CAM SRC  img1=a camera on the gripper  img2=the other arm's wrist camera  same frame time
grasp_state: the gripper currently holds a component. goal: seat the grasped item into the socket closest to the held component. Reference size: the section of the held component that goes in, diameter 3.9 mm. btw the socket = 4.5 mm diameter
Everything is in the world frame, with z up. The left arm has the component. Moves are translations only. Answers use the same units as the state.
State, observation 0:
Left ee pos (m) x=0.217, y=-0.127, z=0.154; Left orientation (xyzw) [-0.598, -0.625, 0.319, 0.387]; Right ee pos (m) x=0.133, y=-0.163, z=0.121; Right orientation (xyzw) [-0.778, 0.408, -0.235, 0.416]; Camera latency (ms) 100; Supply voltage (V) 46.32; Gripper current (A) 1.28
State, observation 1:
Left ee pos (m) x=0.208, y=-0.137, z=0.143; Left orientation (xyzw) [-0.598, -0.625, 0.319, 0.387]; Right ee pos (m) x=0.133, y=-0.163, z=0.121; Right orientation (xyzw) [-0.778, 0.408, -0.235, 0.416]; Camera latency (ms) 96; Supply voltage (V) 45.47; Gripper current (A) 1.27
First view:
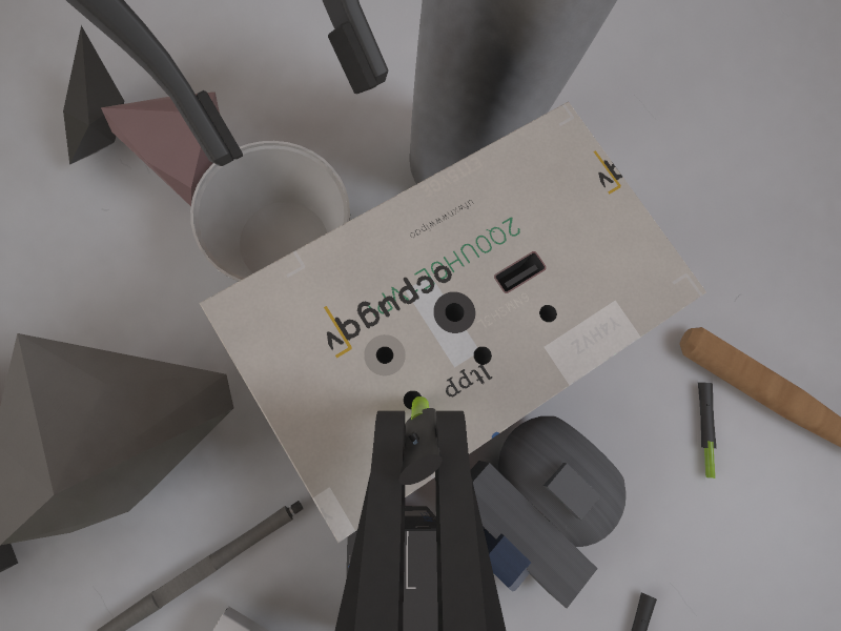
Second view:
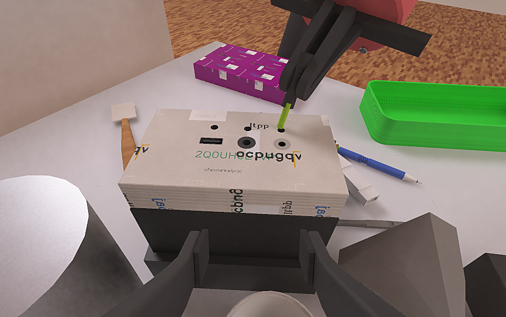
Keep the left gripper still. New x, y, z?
x=0.208, y=-0.137, z=0.143
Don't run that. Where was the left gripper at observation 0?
x=0.217, y=-0.127, z=0.154
